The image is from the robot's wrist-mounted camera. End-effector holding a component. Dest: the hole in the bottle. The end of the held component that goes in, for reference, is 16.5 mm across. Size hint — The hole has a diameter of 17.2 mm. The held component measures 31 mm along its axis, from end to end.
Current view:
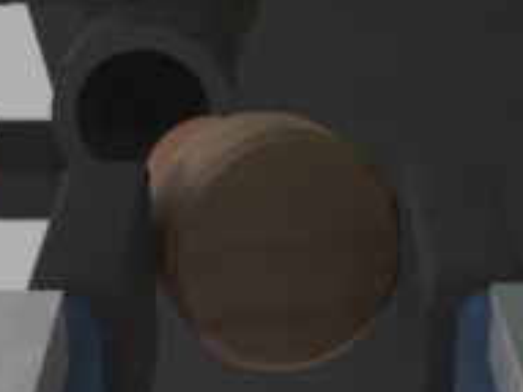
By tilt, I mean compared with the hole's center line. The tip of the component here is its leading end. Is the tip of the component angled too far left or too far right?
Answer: Too far left

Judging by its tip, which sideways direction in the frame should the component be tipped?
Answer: Right

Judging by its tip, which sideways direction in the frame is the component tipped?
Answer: Left

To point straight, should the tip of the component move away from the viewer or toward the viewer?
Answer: toward

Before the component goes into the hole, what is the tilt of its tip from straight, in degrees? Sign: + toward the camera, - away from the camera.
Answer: -13°

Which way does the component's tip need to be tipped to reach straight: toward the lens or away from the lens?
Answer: Toward the lens, by 13°.

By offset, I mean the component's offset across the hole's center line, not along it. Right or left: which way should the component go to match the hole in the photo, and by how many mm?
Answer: Left, 9.1 mm

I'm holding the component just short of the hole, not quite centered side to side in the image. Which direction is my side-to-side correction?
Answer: Leftward.
